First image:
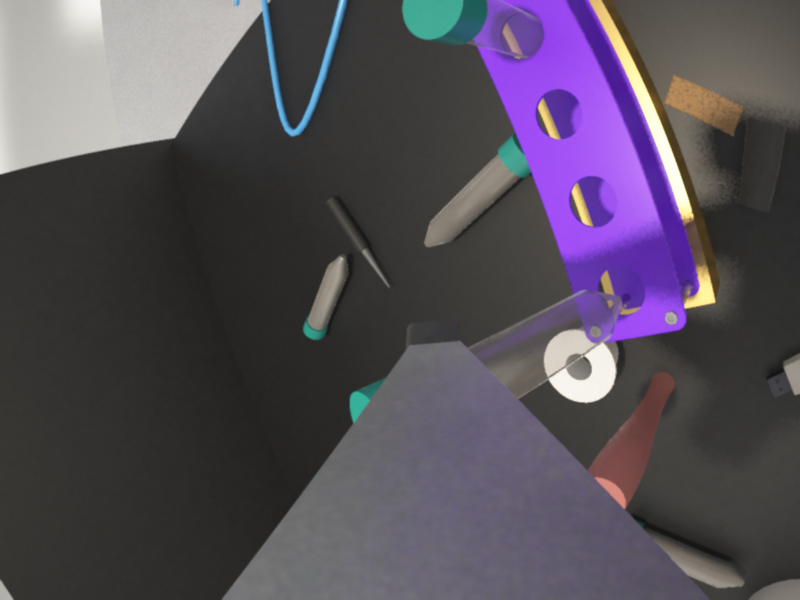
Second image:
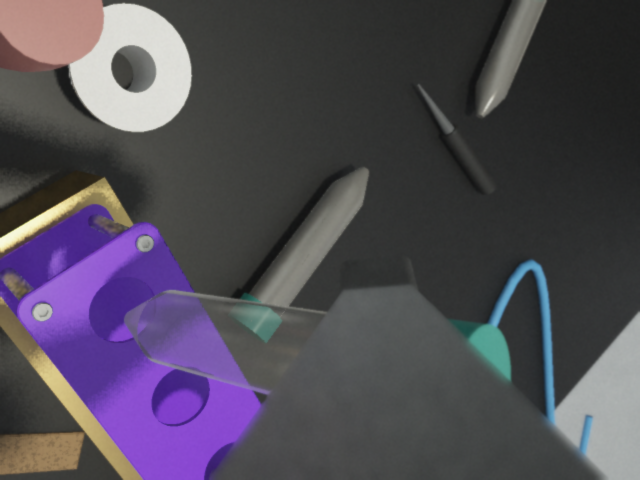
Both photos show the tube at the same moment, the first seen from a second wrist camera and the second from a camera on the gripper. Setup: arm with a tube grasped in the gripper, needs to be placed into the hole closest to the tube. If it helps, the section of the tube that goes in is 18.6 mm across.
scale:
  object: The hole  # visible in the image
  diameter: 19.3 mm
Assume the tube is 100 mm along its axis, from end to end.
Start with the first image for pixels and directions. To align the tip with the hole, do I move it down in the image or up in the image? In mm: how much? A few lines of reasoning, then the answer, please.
Tip at (616,301), hole at (621,291)
Gap along the axis ≈ 10.1 mm
Pushed straight in, it lands at (624,293)
Its miss has a component of 1.1 px down in the image
Scale that way ≈ 2.52 px/mm
Offset = 1.1 / 2.52 = 0.4 mm
Answer: up, 0.4 mm
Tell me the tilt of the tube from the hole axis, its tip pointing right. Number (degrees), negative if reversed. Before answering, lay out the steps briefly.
Tip at (616,301)
50 mm back along its center line: (525,355)
If it were straight, that would be at (562,356)
The difference has a component of 39.4 px left
At about 3.39 px/mm, that's 39.4 / 3.39 = 11.6 mm
Its tail end leans asin(11.6 / 50) = 13° that way, so its tip points right
Answer: 13
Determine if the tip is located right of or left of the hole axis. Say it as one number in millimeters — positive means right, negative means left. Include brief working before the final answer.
Tip at (616,301), hole at (621,291)
Gap along the axis ≈ 10.1 mm
Pushed straight in, it lands at (624,293)
Its miss has a component of 3.3 px right
Scale that way ≈ 2.53 px/mm
Offset = 3.3 / 2.53 = 1.3 mm
Answer: 1.3
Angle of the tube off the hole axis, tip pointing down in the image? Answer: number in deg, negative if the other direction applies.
-6
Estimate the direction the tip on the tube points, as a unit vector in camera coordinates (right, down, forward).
[0.83, -0.31, 0.46]
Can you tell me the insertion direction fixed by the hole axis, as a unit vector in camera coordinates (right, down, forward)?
[0.69, -0.30, 0.66]
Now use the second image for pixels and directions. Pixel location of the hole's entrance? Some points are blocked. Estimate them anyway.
(123,310)
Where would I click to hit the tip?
(131,318)
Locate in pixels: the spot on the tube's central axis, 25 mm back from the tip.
(190,331)
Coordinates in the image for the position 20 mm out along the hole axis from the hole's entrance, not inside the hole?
(150,329)
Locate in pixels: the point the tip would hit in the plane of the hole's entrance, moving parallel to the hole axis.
(119,309)
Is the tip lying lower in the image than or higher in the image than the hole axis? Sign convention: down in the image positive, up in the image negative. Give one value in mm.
-0.5
